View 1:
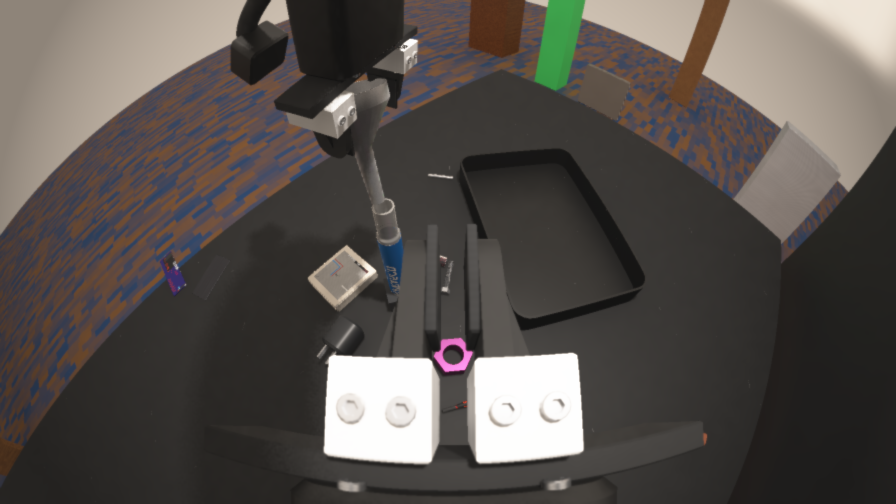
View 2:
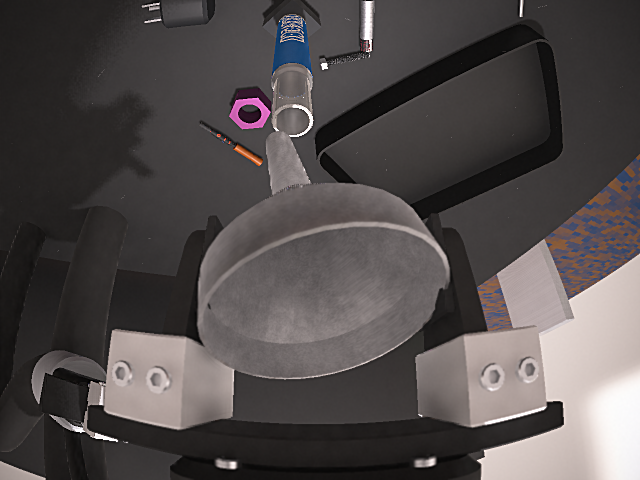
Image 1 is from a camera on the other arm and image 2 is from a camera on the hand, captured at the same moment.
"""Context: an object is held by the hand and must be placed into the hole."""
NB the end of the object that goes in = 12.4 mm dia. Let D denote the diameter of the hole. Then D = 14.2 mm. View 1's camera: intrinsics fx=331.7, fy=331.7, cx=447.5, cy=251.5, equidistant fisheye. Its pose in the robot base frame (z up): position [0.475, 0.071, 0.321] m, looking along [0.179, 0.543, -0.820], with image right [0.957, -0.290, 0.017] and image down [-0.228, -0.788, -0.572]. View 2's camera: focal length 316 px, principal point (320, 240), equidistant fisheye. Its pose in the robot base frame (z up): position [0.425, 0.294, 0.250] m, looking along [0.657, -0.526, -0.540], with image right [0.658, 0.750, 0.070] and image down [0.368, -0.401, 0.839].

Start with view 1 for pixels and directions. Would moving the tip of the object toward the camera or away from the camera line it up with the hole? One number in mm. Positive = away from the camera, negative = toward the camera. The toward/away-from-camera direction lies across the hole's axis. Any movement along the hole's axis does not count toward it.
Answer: +5.0

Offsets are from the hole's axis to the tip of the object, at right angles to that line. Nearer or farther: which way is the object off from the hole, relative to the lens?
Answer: Nearer

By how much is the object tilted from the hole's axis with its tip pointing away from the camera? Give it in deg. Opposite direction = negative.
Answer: -16

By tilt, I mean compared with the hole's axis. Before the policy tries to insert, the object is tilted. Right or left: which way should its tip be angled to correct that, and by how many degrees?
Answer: Left, 5 degrees

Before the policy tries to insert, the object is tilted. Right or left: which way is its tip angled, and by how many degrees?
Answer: Right, 5 degrees
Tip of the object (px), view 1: (378, 200)
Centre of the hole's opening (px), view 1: (382, 206)
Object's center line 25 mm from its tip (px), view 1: (368, 169)
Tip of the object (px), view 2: (278, 142)
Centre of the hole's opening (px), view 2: (292, 121)
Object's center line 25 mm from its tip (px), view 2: (287, 175)
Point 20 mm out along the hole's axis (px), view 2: (292, 153)
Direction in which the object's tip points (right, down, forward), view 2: [-0.22, -0.66, 0.72]
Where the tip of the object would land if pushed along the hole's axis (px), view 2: (279, 125)
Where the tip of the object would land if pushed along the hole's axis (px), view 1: (380, 211)

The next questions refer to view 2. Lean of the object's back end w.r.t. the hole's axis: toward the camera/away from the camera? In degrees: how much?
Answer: Toward, 15 degrees
